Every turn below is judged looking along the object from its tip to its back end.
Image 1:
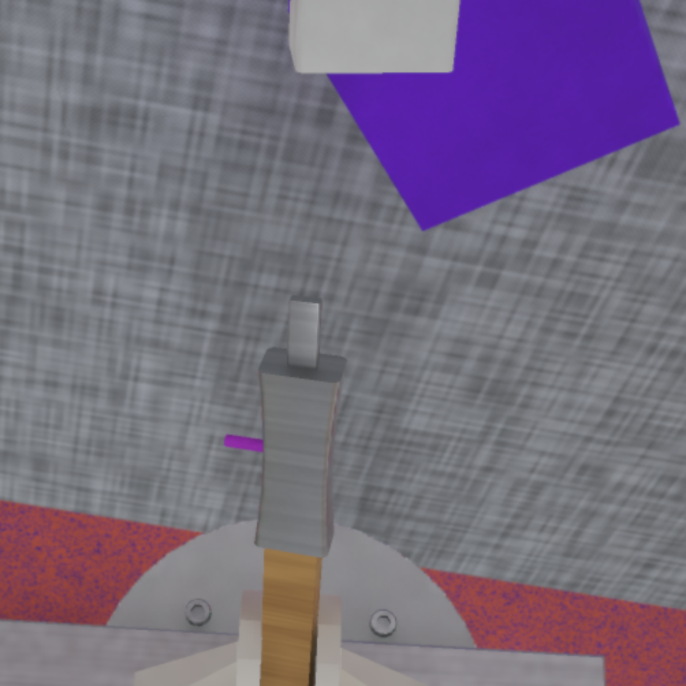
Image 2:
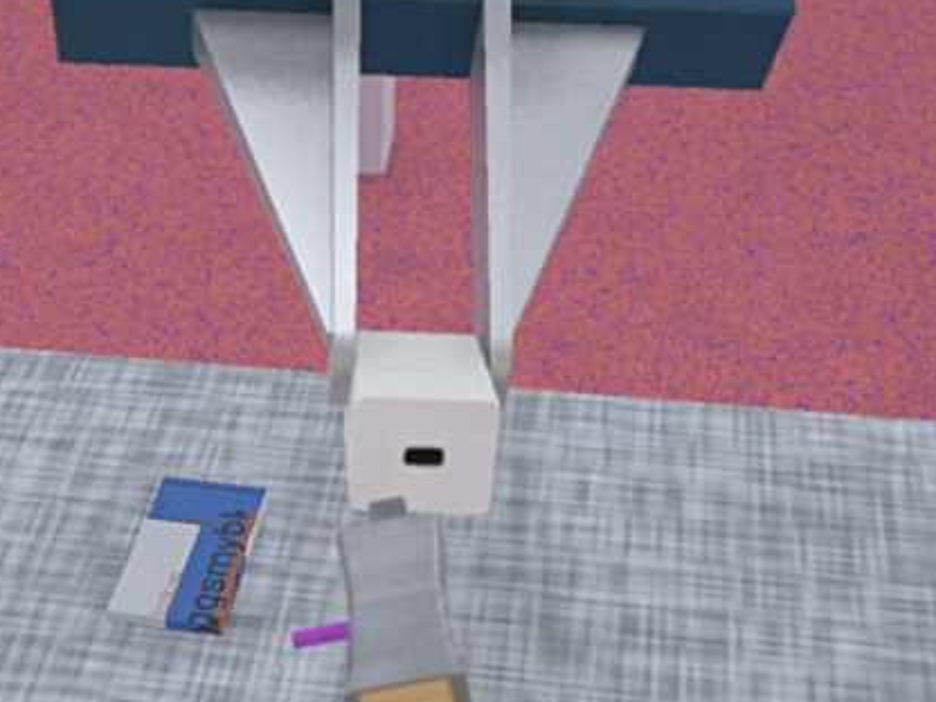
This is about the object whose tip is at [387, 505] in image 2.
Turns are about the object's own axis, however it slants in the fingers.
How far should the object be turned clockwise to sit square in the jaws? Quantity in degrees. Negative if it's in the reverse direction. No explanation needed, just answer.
-10
